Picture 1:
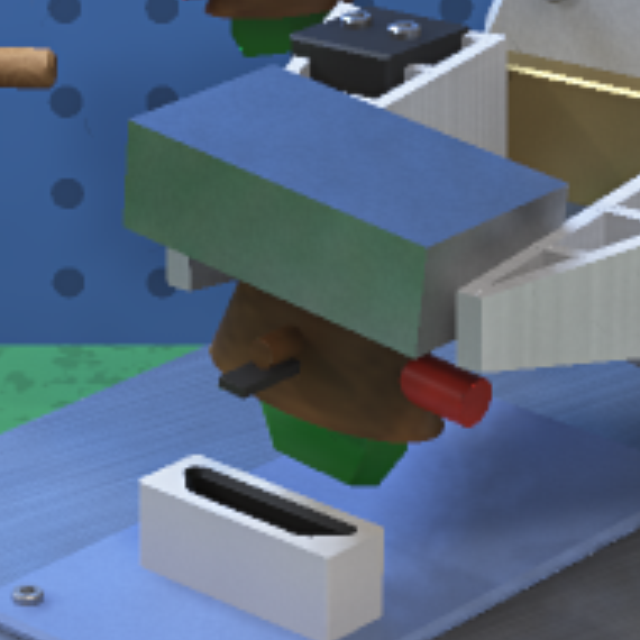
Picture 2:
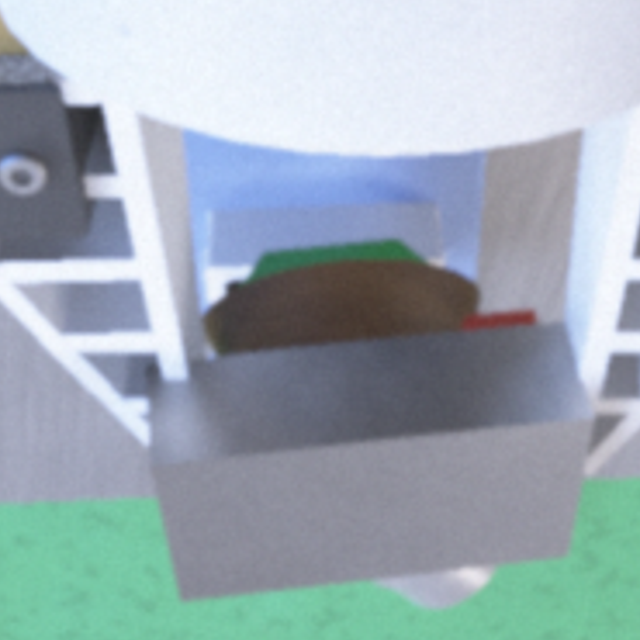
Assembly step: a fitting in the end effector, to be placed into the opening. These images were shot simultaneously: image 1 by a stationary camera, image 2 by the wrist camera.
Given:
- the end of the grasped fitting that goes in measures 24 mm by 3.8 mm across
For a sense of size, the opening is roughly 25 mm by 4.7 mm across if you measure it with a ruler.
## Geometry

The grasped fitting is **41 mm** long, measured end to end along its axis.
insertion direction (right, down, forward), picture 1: [0.00, 0.85, 0.53]
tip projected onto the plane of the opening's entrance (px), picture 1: (317, 481)
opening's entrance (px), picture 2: (326, 293)
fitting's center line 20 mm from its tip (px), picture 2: (351, 369)

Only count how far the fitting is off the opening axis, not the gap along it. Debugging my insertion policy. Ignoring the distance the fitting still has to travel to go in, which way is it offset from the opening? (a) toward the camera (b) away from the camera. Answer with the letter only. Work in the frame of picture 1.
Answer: b
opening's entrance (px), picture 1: (260, 504)
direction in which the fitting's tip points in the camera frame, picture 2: [-0.14, -0.80, 0.58]

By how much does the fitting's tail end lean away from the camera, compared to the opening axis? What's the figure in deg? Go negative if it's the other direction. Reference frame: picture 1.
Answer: -3

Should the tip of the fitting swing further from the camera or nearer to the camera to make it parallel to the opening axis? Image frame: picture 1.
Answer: nearer
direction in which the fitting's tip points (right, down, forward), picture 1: [-0.05, 0.81, 0.58]
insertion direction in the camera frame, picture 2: [-0.06, -0.80, 0.59]
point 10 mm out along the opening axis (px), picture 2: (328, 348)

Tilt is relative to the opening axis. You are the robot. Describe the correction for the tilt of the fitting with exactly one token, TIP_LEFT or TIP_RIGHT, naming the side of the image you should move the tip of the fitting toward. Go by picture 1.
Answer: TIP_RIGHT

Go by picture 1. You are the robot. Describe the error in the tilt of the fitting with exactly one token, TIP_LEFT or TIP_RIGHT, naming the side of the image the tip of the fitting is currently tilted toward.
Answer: TIP_LEFT
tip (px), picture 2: (331, 252)
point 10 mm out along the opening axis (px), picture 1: (261, 428)
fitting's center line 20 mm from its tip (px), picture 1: (331, 315)
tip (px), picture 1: (318, 464)
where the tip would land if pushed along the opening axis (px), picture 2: (331, 239)
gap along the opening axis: 2 mm
